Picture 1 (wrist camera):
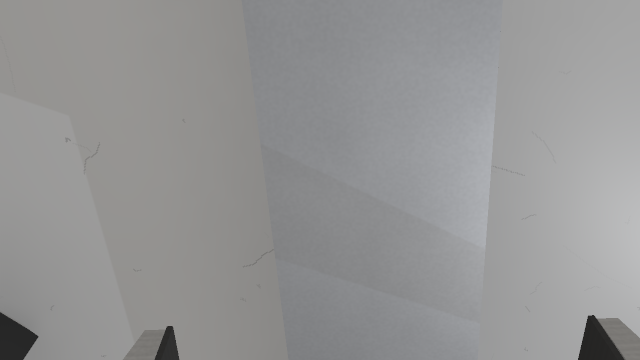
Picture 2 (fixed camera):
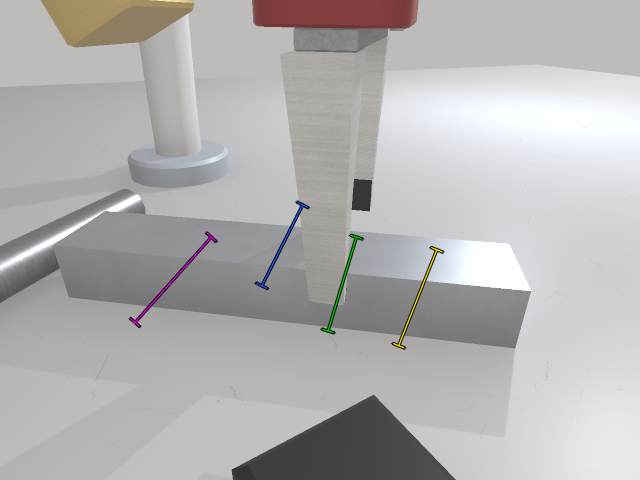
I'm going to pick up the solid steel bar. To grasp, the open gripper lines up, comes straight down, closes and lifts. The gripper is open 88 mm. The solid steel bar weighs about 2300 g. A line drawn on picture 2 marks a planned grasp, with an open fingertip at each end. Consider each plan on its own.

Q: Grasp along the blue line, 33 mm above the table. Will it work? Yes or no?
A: No

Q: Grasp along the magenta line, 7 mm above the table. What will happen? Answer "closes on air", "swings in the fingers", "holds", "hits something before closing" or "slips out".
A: swings in the fingers

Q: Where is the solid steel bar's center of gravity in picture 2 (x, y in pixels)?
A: [284, 271]
